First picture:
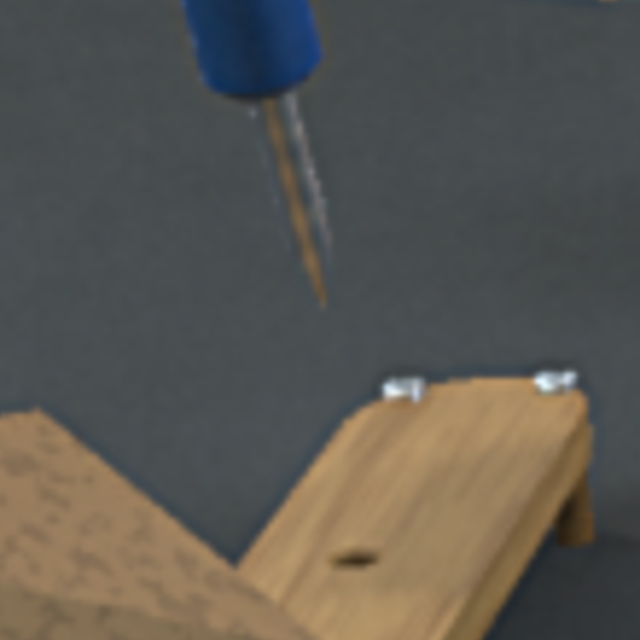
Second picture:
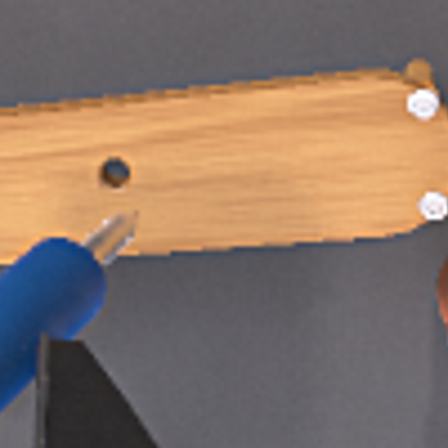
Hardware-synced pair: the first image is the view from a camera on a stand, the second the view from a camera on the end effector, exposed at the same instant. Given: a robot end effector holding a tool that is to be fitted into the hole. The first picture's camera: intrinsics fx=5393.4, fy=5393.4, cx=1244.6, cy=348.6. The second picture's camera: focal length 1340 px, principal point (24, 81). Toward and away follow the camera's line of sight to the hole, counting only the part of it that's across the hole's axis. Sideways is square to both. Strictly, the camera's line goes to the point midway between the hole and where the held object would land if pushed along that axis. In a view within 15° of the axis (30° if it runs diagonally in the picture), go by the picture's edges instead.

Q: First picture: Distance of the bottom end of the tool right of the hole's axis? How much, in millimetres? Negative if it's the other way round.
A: 0.5

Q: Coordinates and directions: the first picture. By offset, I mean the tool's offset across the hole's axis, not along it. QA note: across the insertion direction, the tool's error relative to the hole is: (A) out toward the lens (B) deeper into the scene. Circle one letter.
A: B

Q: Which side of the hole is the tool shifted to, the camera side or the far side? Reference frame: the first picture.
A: The far side, 9.4 mm.

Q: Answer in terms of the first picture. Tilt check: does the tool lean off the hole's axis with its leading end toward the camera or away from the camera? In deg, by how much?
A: Away, 10 degrees
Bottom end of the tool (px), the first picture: (325, 303)
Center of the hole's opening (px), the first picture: (356, 556)
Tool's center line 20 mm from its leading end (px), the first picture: (284, 151)
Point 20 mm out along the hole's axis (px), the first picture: (333, 393)
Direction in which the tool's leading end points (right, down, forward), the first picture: [0.15, 0.86, 0.48]
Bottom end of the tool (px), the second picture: (136, 213)
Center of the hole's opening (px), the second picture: (114, 174)
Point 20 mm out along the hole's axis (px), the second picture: (95, 212)
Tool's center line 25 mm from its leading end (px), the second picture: (79, 266)
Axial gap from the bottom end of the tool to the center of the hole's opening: 28.0 mm
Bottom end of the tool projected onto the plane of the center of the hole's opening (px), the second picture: (159, 159)
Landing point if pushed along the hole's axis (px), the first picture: (356, 529)
